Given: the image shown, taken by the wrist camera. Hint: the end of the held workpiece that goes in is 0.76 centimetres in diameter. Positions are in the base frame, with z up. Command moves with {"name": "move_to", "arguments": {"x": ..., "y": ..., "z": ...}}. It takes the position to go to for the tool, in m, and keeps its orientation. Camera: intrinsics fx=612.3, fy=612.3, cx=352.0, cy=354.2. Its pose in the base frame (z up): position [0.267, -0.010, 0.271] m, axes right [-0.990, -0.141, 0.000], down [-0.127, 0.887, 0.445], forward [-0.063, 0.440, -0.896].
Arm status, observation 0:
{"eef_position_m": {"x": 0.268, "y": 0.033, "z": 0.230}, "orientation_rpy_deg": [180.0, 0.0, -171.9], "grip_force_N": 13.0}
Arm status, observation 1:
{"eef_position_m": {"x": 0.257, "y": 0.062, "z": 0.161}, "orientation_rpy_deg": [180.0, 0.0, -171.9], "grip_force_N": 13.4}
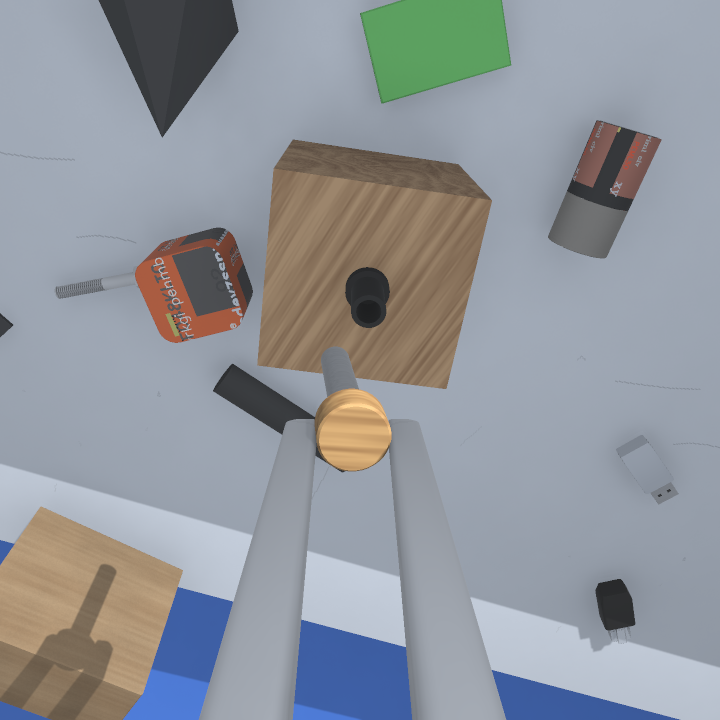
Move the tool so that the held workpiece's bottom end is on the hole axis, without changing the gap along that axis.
{"name": "move_to", "arguments": {"x": 0.247, "y": 0.060, "z": 0.161}}
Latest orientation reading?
[180.0, 0.0, -171.9]
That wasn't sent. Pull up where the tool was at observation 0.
{"x": 0.268, "y": 0.033, "z": 0.230}
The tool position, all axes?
{"x": 0.257, "y": 0.062, "z": 0.161}
